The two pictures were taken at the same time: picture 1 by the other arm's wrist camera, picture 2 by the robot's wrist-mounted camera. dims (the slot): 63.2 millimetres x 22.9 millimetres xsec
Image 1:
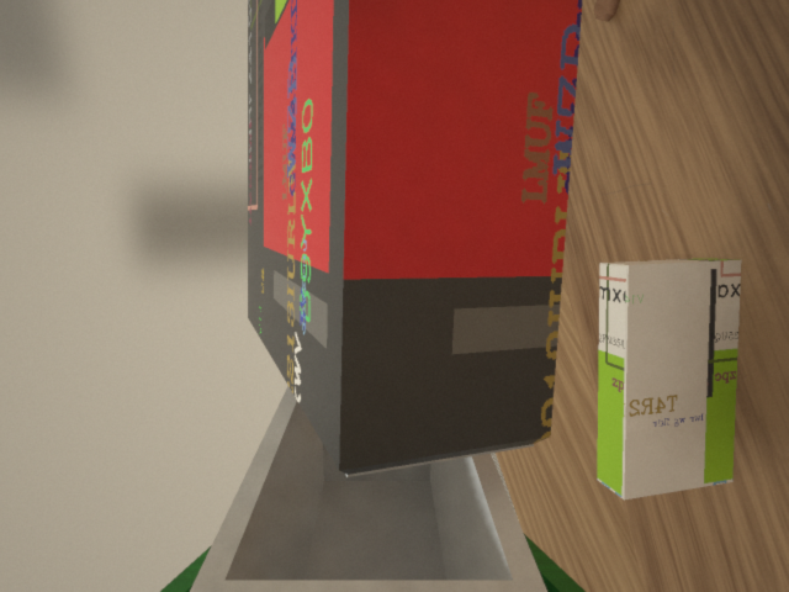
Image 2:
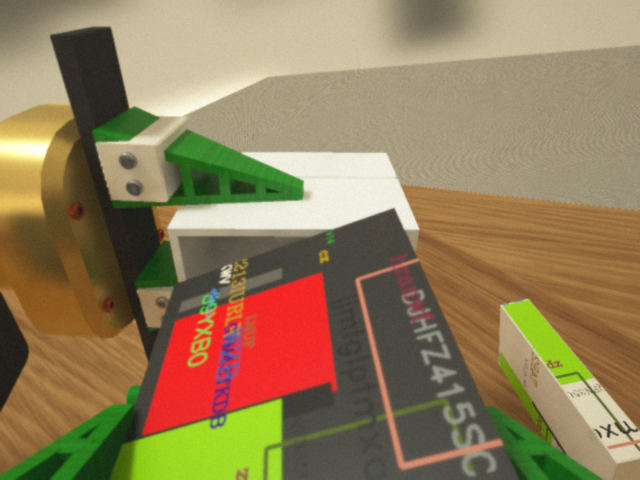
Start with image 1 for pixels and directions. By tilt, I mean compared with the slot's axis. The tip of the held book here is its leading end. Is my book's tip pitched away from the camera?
No.

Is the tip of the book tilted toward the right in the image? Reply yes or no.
no

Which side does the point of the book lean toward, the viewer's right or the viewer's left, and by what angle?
The viewer's left, 2°

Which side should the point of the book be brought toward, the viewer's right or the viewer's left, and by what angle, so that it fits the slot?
The viewer's right, 2°

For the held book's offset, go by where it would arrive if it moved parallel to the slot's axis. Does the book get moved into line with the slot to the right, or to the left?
right

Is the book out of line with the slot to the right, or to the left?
left
